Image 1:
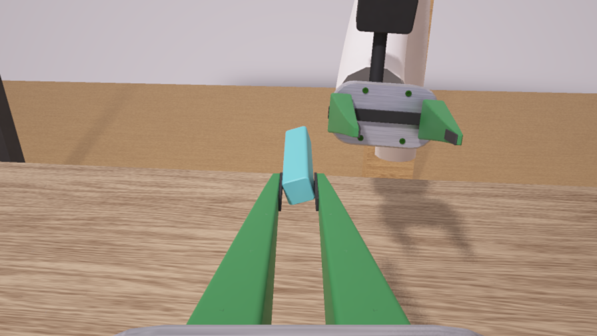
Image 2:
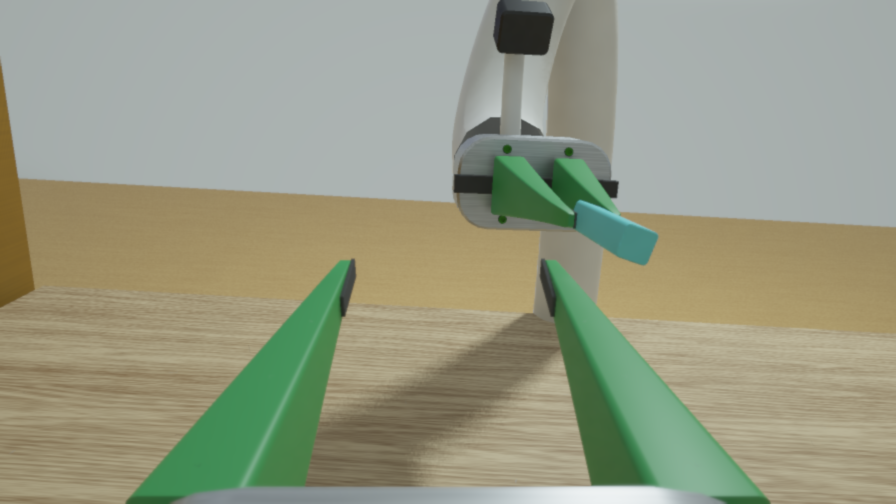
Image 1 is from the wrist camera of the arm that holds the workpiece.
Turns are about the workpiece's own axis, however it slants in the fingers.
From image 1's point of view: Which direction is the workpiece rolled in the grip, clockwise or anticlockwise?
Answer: Anticlockwise
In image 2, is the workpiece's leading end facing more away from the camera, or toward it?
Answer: Toward
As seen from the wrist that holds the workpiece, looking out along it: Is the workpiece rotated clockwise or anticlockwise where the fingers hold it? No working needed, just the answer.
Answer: Anticlockwise
